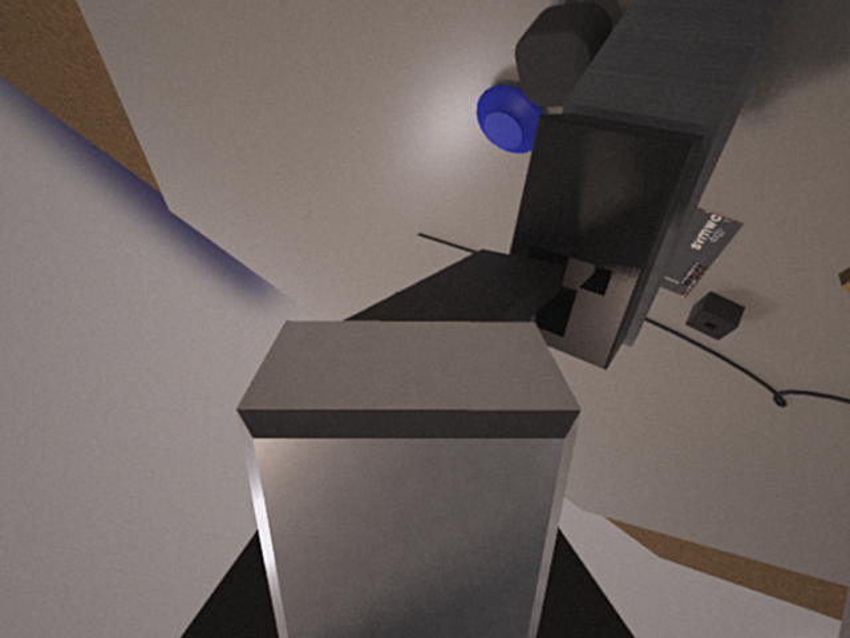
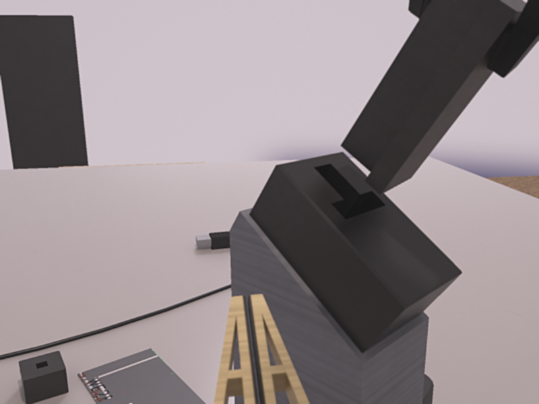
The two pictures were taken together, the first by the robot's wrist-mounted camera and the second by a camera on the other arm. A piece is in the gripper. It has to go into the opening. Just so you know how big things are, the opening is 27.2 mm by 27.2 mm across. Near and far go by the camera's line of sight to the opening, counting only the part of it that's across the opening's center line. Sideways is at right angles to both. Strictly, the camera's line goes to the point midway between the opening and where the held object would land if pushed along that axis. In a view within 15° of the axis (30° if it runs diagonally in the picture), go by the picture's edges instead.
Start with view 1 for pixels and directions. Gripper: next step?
Roll the piece 6.8° clockwise, as seen from its tail end. Shift the piece 10.1 mm to the right and 1.0 mm toward the bottom of the picture. Then push it straight in.
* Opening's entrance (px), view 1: x=558, y=296
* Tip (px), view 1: x=516, y=296
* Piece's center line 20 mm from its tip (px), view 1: x=488, y=318
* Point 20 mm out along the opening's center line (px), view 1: x=535, y=317
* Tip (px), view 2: x=371, y=164
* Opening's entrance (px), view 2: x=343, y=188
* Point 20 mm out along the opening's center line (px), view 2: x=369, y=149
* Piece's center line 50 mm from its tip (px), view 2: x=446, y=55
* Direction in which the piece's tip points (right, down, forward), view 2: [-0.39, 0.70, 0.60]
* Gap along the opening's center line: 10.4 mm
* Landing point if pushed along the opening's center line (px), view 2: x=358, y=183
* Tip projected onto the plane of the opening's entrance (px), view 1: x=529, y=287
